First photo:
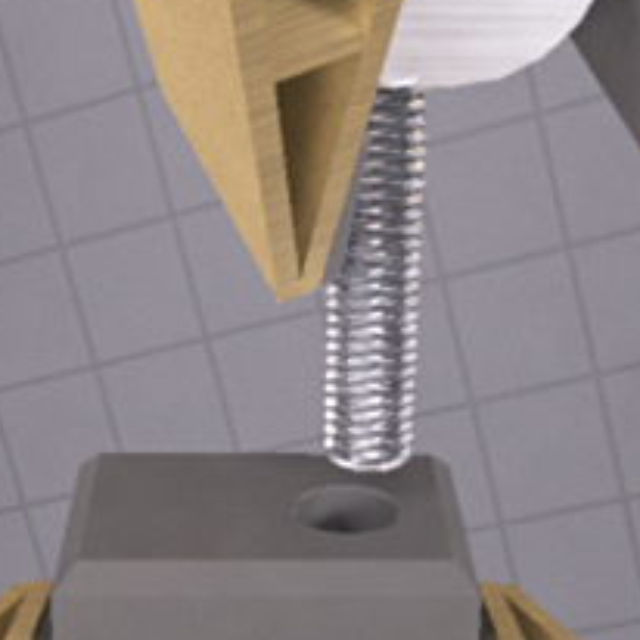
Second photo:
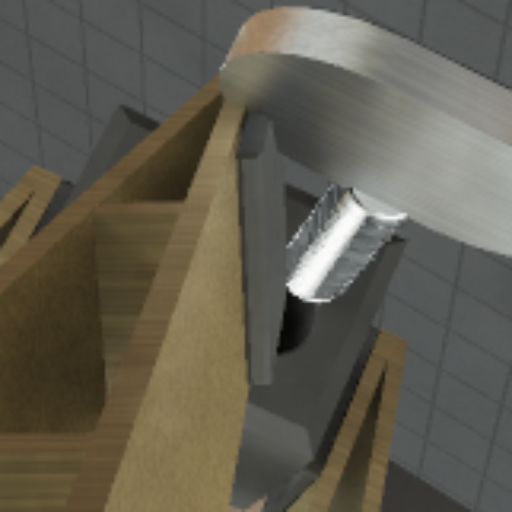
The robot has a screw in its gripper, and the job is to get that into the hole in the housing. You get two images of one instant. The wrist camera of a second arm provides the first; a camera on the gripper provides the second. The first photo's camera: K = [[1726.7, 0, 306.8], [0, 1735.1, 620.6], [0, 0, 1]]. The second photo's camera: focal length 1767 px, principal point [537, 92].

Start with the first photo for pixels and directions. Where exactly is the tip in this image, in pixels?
[368, 455]
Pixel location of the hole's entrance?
[346, 508]
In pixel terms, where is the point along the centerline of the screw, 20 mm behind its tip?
[378, 161]
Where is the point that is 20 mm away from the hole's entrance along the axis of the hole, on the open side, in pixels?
[354, 211]
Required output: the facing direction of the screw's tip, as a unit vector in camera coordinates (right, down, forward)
[-0.01, 0.88, 0.48]
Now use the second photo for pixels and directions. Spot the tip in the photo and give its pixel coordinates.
[316, 268]
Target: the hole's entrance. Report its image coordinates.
[273, 310]
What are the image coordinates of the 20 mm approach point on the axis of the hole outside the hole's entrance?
[322, 248]
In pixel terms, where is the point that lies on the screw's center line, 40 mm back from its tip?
[443, 110]
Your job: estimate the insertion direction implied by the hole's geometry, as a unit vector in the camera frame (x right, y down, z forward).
[-0.31, 0.33, 0.89]
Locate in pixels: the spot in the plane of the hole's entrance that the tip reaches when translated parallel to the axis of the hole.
[311, 274]
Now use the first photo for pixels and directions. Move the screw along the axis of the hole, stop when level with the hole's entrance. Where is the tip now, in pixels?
[367, 483]
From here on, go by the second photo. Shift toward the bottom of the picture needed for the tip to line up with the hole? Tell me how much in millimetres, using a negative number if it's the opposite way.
+3.3
